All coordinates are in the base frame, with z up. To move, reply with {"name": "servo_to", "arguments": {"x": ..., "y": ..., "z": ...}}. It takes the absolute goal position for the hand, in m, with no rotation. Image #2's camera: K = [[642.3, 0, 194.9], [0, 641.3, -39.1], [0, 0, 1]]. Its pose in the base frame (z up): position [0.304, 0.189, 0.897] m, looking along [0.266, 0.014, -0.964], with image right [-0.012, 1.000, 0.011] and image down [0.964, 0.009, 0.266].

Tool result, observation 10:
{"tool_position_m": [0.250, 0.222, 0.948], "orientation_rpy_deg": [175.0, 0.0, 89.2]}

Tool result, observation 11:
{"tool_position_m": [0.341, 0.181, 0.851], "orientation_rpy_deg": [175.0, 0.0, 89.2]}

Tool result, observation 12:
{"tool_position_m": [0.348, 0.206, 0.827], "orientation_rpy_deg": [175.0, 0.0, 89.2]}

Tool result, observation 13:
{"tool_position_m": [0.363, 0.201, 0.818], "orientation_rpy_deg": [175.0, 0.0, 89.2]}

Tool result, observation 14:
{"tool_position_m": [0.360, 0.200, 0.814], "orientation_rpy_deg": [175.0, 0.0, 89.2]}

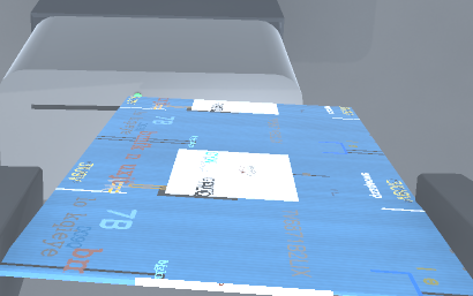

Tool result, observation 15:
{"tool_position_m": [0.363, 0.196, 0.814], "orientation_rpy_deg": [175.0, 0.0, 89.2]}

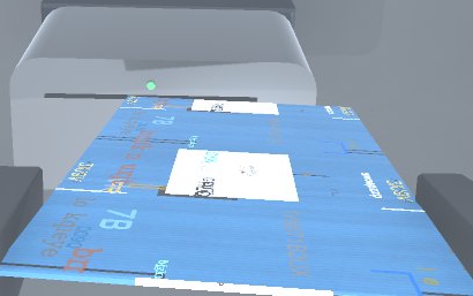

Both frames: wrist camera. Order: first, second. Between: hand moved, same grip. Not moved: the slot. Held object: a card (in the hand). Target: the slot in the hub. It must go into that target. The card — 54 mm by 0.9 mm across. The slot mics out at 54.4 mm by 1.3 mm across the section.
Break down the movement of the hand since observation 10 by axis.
[0.113, -0.026, -0.134]
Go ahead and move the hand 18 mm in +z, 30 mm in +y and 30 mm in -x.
{"name": "servo_to", "arguments": {"x": 0.333, "y": 0.226, "z": 0.832}}
